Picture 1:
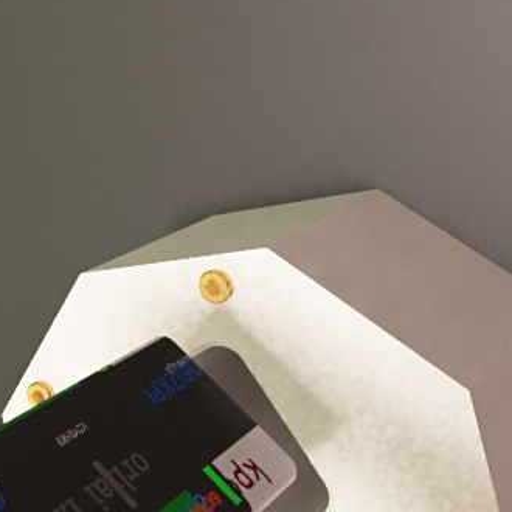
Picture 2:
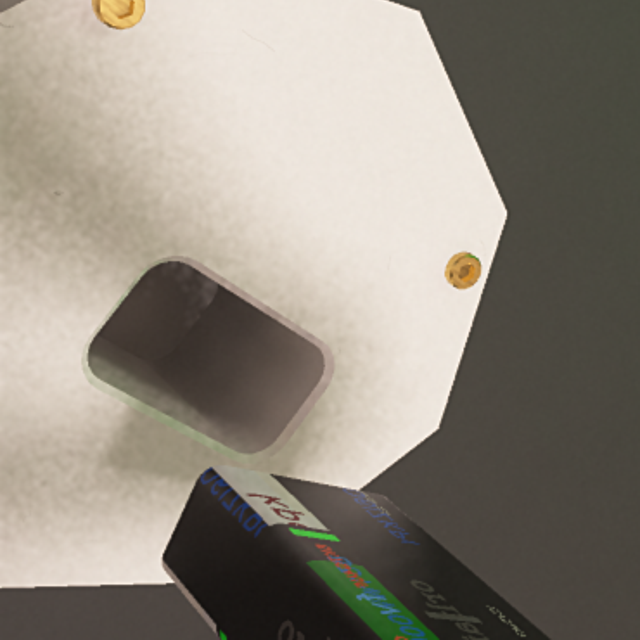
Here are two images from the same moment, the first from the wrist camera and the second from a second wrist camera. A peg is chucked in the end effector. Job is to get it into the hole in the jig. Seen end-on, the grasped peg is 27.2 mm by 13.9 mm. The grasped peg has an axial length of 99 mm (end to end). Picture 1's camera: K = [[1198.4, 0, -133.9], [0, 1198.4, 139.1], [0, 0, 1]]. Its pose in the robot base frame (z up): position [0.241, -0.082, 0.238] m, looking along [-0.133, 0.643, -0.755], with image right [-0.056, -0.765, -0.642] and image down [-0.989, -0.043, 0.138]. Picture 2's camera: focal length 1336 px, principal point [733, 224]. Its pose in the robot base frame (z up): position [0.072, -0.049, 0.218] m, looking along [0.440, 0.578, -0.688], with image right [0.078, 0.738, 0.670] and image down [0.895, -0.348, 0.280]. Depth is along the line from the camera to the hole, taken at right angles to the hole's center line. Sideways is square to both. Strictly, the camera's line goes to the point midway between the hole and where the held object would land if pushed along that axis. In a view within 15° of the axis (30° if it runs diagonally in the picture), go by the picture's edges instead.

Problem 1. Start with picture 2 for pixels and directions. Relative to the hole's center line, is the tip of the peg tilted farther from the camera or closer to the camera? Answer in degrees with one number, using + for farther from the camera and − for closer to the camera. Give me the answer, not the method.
0
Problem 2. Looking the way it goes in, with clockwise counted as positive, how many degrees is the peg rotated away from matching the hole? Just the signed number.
-14
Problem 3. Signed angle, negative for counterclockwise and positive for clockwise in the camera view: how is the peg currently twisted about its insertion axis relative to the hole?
-14°
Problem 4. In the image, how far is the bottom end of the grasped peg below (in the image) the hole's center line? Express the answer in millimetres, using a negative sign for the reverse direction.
9.3
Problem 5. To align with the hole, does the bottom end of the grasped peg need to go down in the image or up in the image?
Up
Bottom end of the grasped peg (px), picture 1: [201, 427]
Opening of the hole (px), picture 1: [238, 443]
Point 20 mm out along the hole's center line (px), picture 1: [185, 486]
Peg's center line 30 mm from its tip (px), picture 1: [101, 502]
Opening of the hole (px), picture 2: [216, 364]
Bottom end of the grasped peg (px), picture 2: [282, 532]
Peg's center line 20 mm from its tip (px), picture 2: [360, 611]
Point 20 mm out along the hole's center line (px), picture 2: [282, 421]
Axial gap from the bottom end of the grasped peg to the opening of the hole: 24.2 mm
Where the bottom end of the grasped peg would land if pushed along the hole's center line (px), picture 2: [203, 454]
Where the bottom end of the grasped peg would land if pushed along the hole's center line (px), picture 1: [266, 379]
